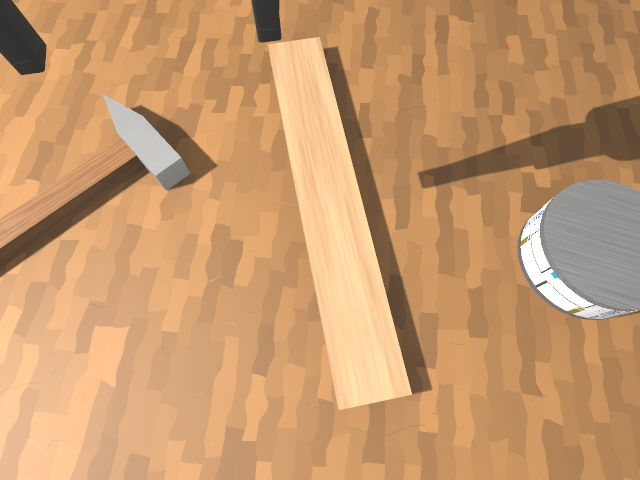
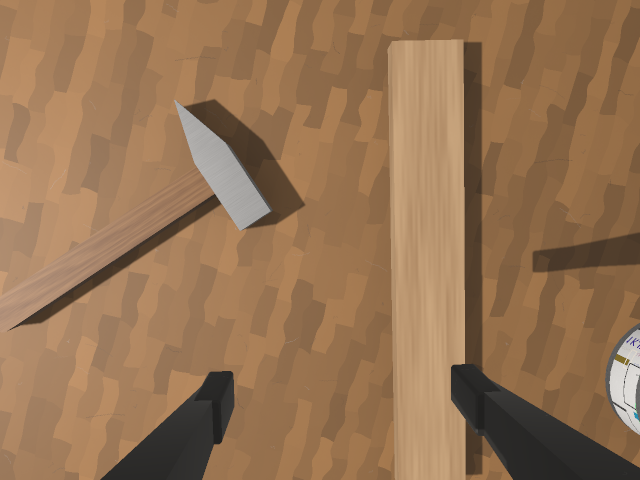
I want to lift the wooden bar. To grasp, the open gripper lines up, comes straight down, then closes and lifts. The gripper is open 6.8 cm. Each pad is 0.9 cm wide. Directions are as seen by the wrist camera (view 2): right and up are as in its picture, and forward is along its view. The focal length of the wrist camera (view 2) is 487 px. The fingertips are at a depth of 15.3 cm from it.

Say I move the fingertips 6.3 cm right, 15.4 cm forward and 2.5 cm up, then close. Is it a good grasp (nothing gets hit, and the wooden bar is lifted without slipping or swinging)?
Yes

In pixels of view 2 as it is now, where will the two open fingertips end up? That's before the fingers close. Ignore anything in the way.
[377, 275] and [485, 272]

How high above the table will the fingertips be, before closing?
1.0 cm

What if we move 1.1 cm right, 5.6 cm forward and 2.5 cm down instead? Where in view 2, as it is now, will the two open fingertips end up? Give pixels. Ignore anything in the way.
[284, 406] and [442, 401]

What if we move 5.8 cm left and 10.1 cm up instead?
[49, 64] and [267, 61]

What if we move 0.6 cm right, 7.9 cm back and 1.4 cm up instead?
[183, 455] and [630, 440]

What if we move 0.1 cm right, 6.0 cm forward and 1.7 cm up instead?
[261, 307] and [416, 303]

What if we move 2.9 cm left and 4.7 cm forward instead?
[182, 354] and [349, 349]

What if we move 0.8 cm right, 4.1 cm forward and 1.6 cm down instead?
[273, 398] and [444, 393]

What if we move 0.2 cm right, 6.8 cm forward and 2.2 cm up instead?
[264, 295] and [414, 291]
